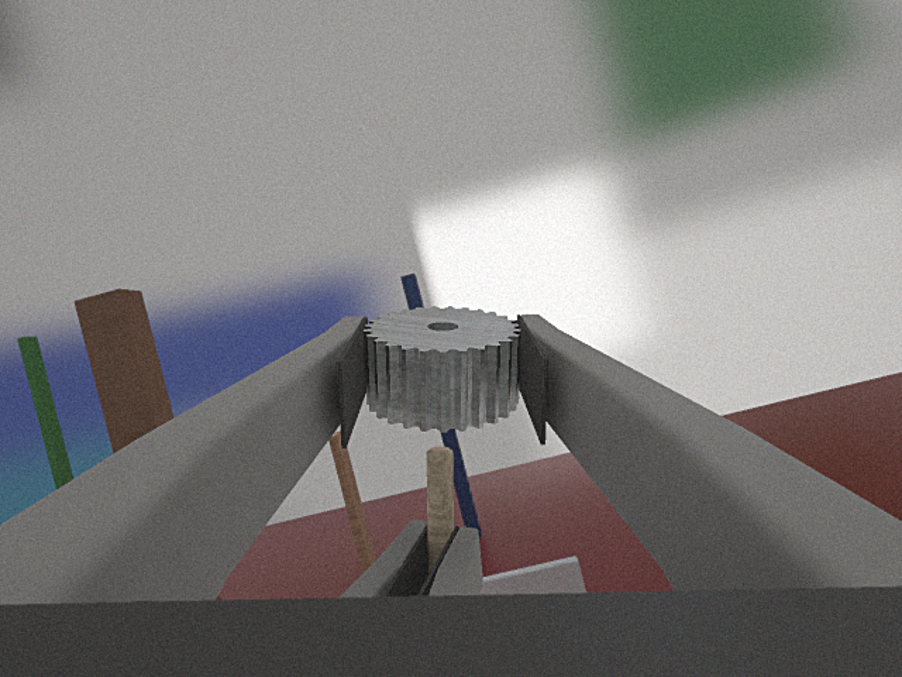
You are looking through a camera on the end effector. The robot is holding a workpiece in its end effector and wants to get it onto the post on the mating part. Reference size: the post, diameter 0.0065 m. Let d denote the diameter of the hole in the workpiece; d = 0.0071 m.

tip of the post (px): (439, 449)
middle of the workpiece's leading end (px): (442, 398)
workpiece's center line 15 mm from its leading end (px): (442, 338)
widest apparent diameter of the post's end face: 20 px
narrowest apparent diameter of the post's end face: 6 px
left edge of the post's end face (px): (429, 449)
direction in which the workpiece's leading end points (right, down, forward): [0.00, 0.95, 0.31]
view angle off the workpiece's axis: 67°
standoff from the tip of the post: 1.32 cm
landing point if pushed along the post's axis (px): (443, 451)
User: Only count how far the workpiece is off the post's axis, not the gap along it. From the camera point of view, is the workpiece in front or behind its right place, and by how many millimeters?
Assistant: In front, 2.4 mm
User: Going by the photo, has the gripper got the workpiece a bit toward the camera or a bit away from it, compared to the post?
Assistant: A bit toward the camera, 2.4 mm.
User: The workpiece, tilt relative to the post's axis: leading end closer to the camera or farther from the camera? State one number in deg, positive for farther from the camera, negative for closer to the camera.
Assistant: 12
